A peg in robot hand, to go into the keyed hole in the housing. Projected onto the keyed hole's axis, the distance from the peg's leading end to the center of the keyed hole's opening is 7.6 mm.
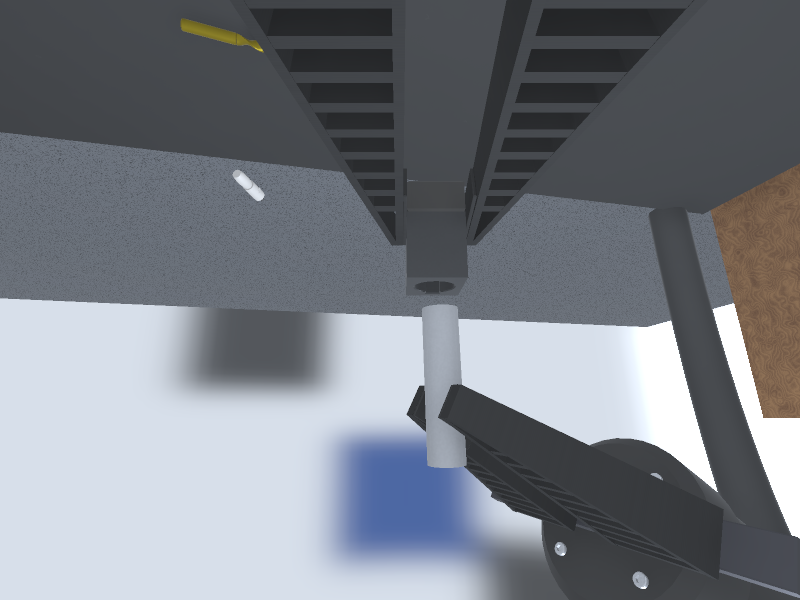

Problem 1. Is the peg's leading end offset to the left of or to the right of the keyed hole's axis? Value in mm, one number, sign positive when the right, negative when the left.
2
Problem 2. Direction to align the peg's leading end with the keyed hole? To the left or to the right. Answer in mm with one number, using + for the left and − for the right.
2
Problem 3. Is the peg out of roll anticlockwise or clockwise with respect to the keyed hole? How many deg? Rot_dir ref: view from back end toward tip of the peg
anticlockwise, 1 deg
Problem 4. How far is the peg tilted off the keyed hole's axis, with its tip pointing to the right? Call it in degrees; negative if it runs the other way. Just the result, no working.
-1
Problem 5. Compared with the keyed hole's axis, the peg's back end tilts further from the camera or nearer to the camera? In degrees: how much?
0 deg
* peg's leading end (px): (439, 308)
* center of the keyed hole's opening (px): (434, 287)
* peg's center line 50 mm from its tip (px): (446, 458)
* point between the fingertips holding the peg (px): (432, 400)
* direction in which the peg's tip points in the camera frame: [-0.02, -0.97, 0.24]
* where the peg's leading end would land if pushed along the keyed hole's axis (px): (439, 287)
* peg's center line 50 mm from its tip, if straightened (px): (443, 458)
